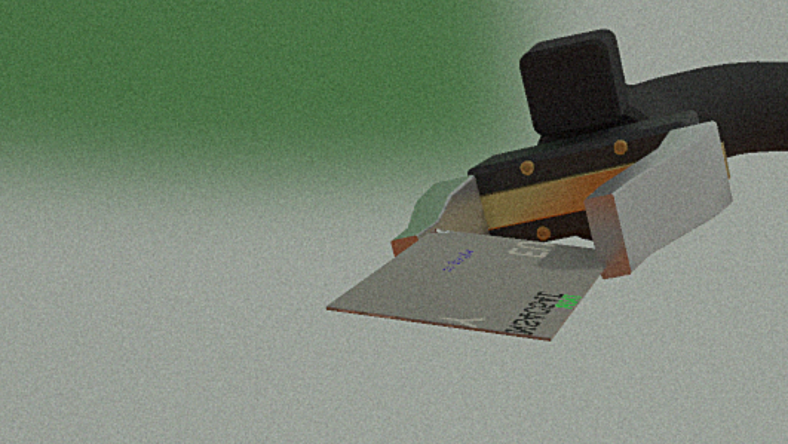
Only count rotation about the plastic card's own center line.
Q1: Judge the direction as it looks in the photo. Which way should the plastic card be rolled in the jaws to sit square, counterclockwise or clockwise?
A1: counterclockwise

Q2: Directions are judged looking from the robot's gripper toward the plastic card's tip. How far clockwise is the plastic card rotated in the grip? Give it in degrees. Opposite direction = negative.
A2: -18

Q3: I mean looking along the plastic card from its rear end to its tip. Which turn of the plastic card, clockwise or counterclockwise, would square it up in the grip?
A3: clockwise

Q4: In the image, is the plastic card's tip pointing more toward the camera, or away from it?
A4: toward

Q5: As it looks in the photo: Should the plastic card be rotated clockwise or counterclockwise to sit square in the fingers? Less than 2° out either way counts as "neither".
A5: counterclockwise
